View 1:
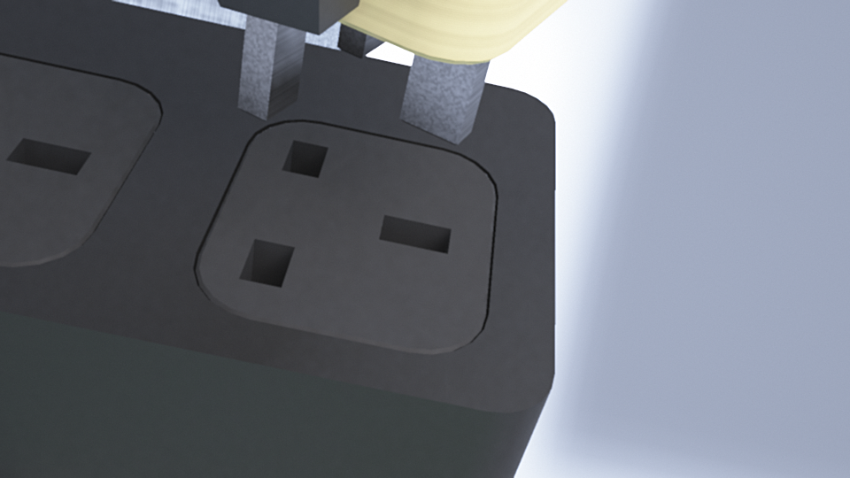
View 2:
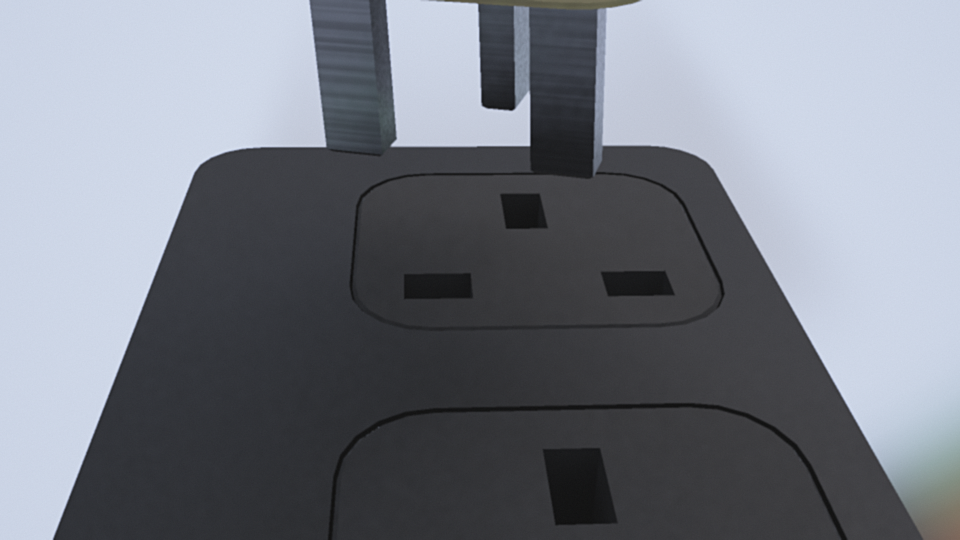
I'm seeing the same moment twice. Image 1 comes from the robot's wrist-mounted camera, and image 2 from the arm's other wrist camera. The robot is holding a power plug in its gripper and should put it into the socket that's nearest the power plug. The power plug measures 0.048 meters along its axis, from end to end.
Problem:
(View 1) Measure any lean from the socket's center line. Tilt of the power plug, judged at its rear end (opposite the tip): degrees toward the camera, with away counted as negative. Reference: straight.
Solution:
-3°
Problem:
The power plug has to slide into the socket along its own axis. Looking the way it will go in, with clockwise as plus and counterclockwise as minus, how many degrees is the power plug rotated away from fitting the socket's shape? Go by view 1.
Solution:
+21°
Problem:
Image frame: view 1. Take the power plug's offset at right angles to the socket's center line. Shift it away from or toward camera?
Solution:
Toward
